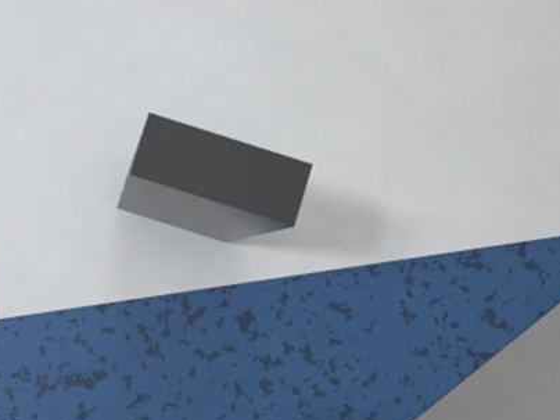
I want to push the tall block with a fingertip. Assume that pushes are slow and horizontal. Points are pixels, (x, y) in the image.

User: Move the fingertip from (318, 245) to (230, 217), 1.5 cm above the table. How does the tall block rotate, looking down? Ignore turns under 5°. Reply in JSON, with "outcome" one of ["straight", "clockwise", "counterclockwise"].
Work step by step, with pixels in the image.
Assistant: In the image, it goes mostly left.
The center of mass is at (195, 190). Projected to the push's height, it's at (182, 201).
The push's line passes through the center of mass.
Pushing left, through the center of mass, slides it with almost no turn.
Answer: {"outcome": "straight"}
